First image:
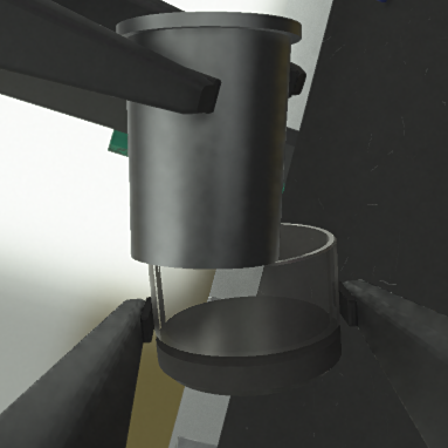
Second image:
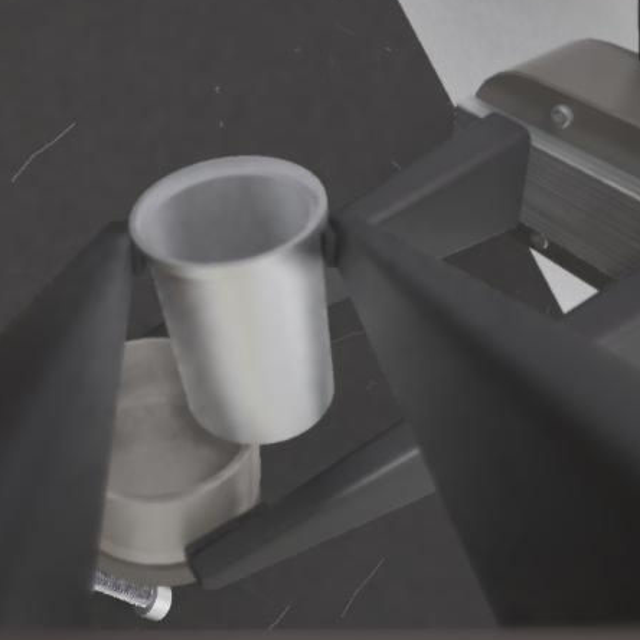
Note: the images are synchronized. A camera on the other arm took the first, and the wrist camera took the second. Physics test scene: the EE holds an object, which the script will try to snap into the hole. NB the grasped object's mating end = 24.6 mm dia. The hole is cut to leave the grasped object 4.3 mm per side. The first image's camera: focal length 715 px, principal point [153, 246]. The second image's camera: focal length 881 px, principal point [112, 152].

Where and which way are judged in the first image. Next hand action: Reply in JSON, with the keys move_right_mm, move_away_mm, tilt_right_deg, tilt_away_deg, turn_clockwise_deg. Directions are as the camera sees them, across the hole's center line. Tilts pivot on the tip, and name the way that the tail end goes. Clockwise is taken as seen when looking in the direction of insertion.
{"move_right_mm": 6.5, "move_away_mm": 17.2, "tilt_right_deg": -6, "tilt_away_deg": -5, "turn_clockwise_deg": 0}
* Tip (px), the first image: [204, 256]
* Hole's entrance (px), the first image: [239, 242]
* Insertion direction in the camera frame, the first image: [0.10, 0.97, 0.22]
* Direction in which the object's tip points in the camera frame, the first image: [-0.01, 0.99, 0.14]
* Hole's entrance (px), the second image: [152, 411]
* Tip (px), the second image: [259, 387]
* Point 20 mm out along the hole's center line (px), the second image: [144, 323]
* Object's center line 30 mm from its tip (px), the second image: [232, 244]
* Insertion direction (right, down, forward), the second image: [0.09, 0.85, 0.53]
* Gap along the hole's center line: 2.2 mm
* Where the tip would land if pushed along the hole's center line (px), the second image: [259, 396]
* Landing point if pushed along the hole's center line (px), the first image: [205, 269]
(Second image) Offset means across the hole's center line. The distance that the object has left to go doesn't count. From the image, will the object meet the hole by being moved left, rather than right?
Yes
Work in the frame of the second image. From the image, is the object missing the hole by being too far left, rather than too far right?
No
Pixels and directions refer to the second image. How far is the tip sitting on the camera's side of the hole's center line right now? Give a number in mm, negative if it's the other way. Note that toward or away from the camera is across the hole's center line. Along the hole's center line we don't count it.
-2.7
